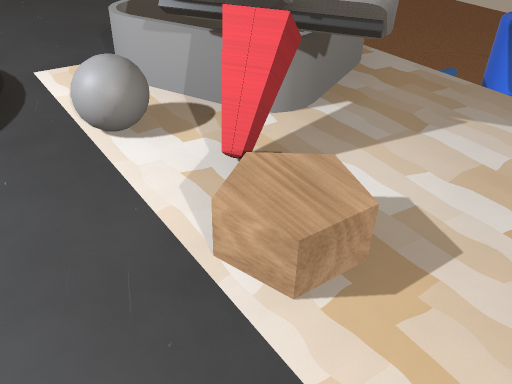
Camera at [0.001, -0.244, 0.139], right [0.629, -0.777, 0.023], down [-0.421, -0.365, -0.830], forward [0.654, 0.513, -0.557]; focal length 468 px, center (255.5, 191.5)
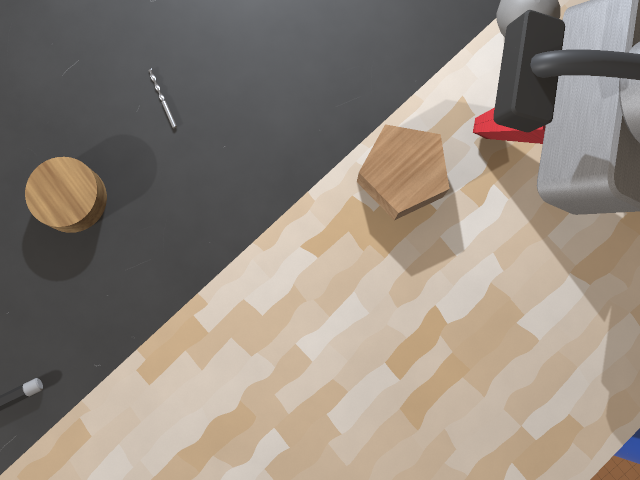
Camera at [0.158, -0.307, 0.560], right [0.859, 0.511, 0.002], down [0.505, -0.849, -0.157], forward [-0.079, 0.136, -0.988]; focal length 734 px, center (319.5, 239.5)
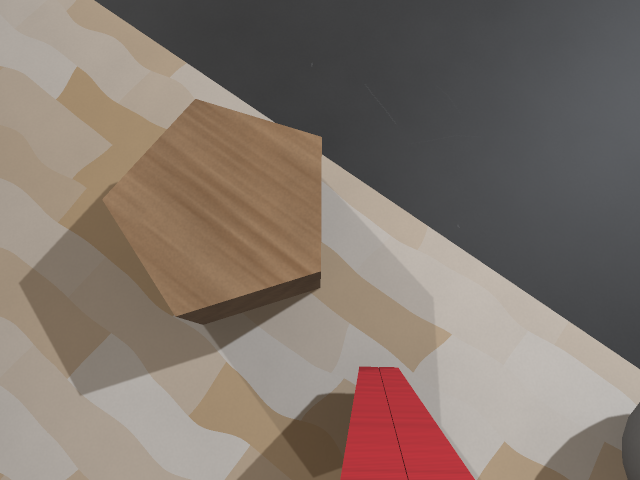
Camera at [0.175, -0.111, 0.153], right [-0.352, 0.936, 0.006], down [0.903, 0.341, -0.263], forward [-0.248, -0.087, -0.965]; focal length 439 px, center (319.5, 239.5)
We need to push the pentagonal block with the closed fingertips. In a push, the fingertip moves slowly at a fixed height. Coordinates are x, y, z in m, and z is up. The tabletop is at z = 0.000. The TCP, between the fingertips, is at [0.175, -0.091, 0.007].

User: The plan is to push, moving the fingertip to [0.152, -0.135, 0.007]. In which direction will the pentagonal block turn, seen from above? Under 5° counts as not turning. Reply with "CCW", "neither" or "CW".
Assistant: neither
